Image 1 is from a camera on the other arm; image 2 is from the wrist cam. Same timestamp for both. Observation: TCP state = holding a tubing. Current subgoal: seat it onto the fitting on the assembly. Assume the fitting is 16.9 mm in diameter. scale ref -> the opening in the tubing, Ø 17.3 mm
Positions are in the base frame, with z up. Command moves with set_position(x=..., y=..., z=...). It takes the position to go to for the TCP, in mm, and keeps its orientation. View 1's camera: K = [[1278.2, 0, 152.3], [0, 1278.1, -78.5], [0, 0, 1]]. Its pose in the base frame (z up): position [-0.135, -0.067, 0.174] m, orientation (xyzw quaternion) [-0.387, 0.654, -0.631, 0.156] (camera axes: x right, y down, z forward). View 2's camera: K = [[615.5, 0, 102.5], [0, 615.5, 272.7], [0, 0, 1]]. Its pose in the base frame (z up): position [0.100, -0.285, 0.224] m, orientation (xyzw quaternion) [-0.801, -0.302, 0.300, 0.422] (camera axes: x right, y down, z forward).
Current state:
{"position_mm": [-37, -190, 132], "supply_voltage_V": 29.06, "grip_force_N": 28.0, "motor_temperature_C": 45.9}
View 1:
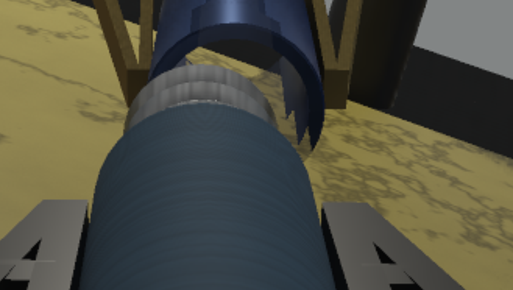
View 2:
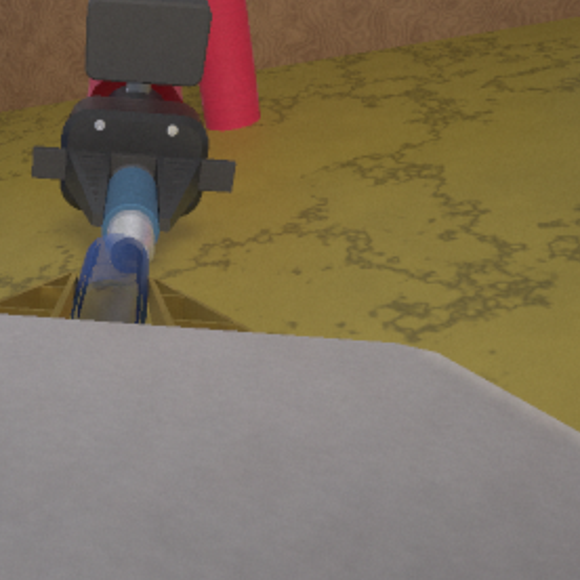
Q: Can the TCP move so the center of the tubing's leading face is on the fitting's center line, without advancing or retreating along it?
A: set_position(x=-34, y=-187, z=131)
